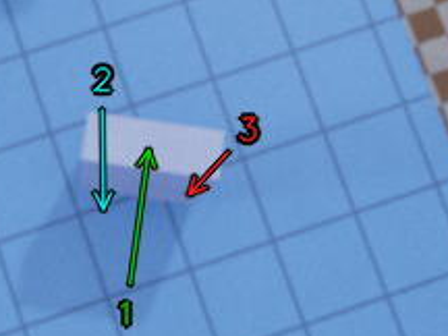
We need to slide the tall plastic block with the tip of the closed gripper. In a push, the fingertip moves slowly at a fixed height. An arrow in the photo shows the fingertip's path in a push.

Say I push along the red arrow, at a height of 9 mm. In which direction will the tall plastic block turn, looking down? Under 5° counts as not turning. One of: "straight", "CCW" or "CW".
CW
